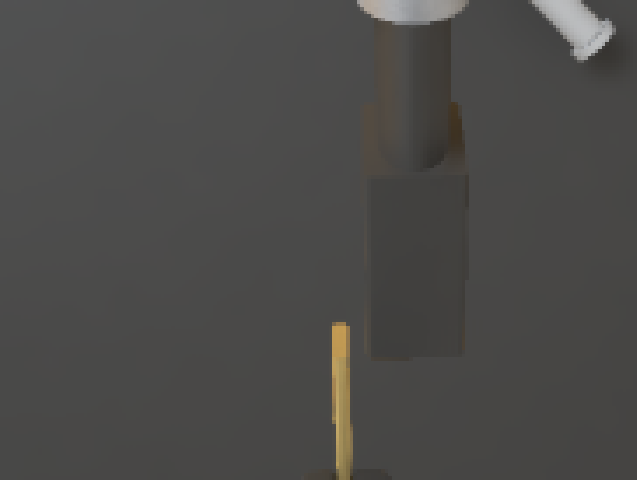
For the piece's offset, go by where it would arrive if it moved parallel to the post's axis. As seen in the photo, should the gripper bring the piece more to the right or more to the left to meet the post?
It should bring it more to the left.
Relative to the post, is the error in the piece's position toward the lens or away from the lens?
Away from the lens
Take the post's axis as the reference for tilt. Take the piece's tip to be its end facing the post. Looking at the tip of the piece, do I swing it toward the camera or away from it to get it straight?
Toward
